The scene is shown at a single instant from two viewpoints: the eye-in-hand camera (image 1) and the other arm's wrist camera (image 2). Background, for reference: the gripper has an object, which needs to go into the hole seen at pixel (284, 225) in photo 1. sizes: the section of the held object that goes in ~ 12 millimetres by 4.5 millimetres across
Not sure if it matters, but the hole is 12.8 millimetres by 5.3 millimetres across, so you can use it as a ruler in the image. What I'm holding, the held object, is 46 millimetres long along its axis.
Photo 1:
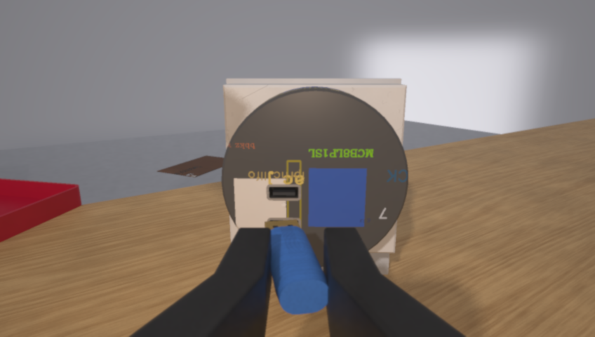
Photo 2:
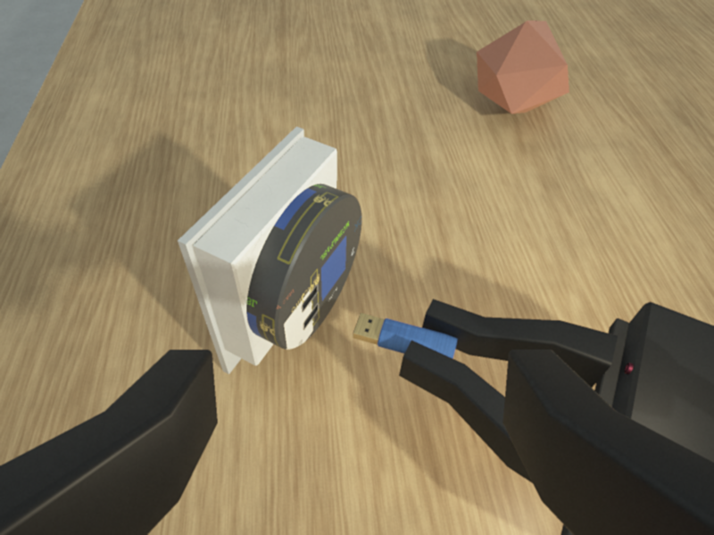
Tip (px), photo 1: [280, 225]
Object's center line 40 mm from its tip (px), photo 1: [300, 284]
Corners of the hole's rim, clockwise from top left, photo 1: [269, 219], [298, 220], [298, 231], [269, 231]
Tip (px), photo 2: [356, 325]
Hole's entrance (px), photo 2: [311, 316]
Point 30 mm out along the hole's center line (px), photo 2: [364, 342]
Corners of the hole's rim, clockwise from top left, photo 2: [317, 304], [317, 310], [304, 328], [303, 322]
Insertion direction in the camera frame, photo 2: [-0.88, -0.39, 0.27]
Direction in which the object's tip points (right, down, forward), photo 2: [-0.96, -0.25, 0.16]
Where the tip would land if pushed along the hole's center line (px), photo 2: [310, 303]
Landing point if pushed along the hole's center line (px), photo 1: [284, 202]
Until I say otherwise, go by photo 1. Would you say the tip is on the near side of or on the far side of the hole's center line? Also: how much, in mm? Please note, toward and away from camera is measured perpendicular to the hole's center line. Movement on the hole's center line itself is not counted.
Near side, 11 mm
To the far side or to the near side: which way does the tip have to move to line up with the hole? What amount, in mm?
Far side, 11 mm
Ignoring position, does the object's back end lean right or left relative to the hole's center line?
Right
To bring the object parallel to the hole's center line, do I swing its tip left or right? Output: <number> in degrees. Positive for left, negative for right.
-11
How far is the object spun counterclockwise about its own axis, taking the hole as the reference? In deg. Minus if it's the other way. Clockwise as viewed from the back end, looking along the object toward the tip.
0
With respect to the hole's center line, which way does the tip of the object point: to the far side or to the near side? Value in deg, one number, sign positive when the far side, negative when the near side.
2
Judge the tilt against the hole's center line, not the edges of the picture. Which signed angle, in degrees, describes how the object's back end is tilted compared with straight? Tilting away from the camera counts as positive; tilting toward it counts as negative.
-2°
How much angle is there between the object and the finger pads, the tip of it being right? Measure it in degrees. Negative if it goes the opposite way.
-10
